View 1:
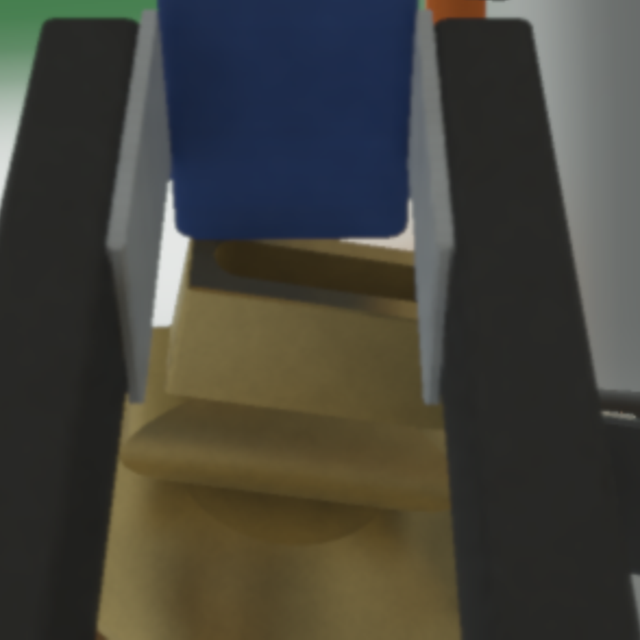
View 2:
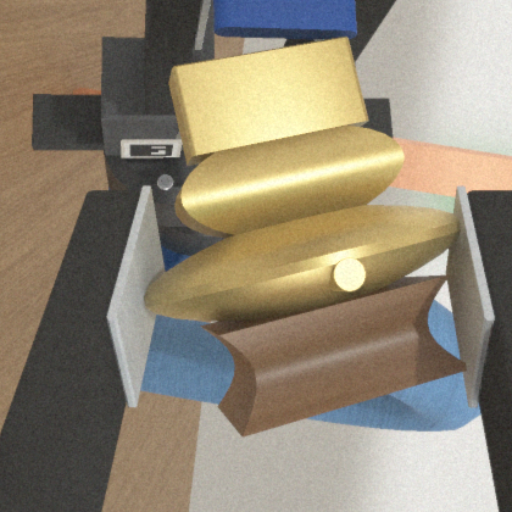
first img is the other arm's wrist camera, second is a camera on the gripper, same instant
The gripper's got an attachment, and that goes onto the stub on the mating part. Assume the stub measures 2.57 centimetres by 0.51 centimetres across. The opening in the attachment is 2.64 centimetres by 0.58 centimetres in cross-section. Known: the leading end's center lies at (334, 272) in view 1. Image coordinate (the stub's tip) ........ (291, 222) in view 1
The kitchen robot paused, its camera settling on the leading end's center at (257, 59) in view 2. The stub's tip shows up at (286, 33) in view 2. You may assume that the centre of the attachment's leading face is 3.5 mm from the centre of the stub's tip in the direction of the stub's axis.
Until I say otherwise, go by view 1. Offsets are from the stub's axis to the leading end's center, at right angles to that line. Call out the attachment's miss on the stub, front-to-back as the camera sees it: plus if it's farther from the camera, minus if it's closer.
-4.0 mm
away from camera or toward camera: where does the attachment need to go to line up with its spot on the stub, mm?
away from camera, 4.0 mm
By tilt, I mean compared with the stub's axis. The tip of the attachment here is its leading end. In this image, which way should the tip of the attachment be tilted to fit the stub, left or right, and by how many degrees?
Left, 12 degrees
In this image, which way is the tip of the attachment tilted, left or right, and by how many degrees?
Right, 12 degrees
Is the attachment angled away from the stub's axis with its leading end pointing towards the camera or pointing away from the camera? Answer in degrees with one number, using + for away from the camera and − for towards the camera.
3
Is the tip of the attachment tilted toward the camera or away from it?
away
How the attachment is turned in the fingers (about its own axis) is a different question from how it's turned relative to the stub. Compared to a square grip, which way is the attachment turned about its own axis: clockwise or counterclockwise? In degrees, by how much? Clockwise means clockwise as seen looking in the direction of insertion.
Clockwise, 14 deg
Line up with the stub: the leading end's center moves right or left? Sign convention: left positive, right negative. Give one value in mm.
4.7
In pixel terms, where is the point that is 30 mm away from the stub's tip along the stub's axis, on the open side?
(293, 406)
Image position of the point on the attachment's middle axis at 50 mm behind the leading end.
(253, 565)
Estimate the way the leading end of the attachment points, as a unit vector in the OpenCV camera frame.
[0.20, -0.84, -0.51]
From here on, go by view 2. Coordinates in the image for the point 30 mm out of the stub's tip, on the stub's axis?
(294, 200)
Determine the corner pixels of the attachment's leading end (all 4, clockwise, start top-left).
(171, 66), (348, 35), (333, 53), (168, 82)
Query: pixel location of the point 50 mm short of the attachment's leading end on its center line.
(322, 333)
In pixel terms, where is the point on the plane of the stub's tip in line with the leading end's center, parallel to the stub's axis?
(256, 40)
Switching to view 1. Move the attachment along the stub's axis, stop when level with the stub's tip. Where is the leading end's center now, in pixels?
(335, 248)
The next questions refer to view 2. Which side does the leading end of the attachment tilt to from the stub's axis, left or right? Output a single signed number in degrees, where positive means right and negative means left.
-11
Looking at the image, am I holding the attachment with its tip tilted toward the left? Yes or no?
Yes
